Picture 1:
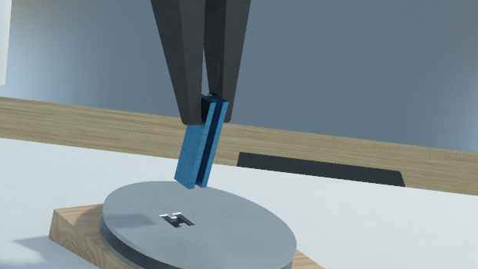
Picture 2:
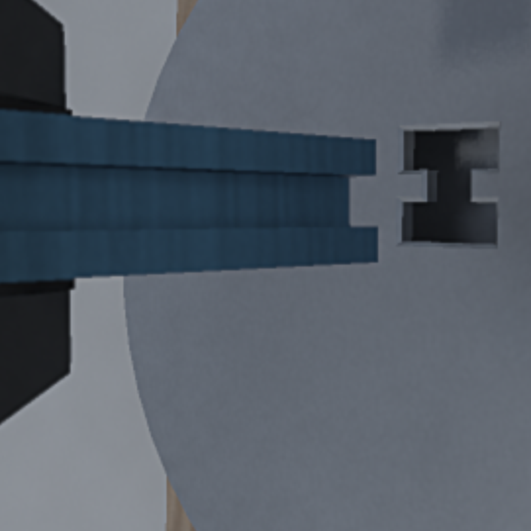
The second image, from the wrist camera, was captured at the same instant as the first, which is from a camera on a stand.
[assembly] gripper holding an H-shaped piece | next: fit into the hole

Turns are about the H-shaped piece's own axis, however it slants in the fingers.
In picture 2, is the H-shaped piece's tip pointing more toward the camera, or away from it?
away

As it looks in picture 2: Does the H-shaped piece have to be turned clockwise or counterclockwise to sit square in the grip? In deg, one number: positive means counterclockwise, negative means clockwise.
0.0
